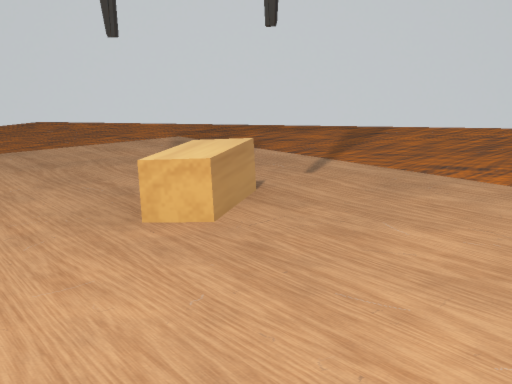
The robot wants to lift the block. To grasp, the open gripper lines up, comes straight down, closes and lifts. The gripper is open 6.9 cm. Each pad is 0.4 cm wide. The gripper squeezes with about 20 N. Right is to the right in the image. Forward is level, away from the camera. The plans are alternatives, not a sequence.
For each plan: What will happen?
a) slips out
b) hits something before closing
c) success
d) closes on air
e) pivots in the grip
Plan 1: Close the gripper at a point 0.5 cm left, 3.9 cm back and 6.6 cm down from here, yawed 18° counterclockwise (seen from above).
a
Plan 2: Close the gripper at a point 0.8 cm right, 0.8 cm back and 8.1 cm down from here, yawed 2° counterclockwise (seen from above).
b
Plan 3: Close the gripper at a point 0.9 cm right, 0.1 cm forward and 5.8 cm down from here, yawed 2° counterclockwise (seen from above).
c
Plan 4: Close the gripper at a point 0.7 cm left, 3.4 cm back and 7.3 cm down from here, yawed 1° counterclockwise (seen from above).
c
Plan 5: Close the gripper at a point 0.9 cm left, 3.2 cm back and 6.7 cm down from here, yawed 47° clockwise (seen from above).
a
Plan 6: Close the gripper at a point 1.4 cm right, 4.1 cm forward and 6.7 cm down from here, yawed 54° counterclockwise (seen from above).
a
